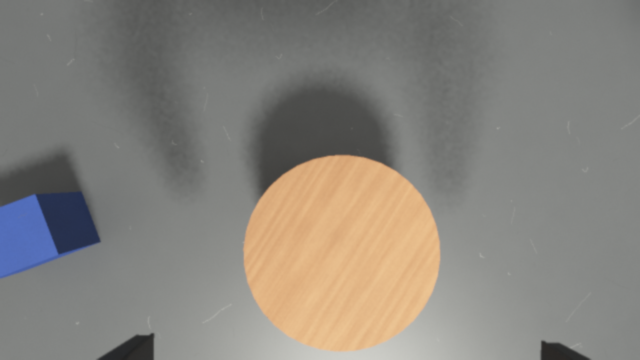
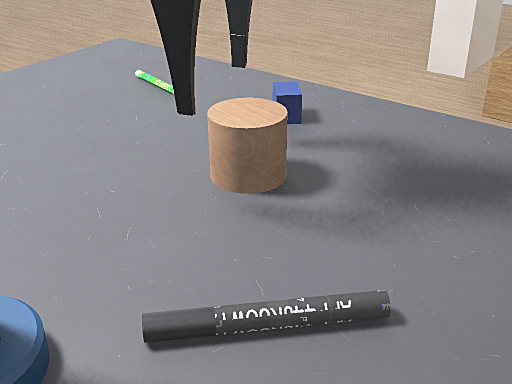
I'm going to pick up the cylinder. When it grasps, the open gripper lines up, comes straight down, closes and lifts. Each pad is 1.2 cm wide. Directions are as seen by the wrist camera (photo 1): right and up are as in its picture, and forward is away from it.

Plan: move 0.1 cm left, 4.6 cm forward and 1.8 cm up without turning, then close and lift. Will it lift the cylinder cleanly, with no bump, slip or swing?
Yes.
